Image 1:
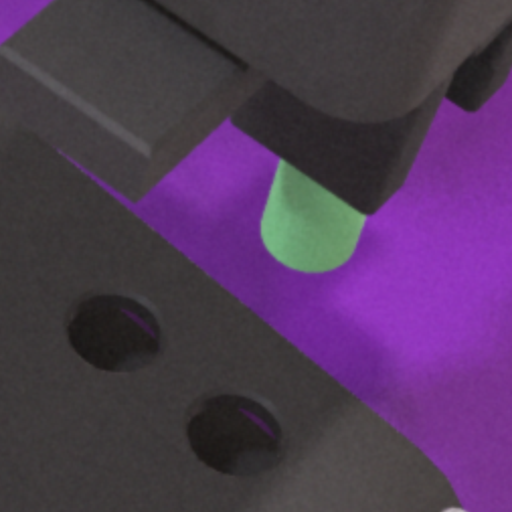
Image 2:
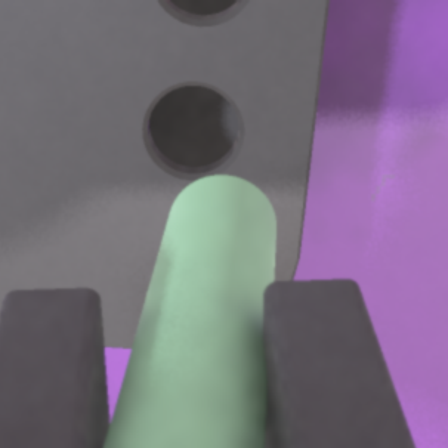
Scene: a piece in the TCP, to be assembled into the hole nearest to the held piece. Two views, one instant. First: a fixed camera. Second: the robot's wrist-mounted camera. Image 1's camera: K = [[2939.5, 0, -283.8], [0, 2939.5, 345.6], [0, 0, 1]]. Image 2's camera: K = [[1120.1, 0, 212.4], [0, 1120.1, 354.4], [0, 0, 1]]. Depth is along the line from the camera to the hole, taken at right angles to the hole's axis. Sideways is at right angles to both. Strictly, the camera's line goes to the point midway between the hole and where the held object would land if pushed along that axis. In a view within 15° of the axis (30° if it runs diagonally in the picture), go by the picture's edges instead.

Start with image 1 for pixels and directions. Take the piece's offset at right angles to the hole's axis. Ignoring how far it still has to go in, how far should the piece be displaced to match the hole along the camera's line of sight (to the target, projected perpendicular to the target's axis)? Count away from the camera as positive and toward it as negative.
-3.8 mm
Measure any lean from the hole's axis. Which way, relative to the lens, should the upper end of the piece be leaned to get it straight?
Away from the lens
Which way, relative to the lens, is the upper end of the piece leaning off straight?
Toward the lens
